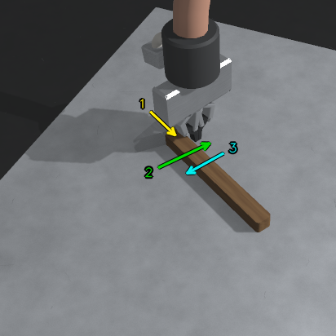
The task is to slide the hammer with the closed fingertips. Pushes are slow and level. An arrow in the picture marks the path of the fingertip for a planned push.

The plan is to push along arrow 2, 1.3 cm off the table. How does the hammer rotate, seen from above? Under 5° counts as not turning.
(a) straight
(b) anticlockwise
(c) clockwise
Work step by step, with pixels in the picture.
The push goes from [159, 167] to [209, 143].
In the picture, it goes mostly right.
The center of mass is at [174, 134].
The push's line passes below the center of mass.
Pushing right, below the center of mass, turns it counterclockwise.
Answer: b
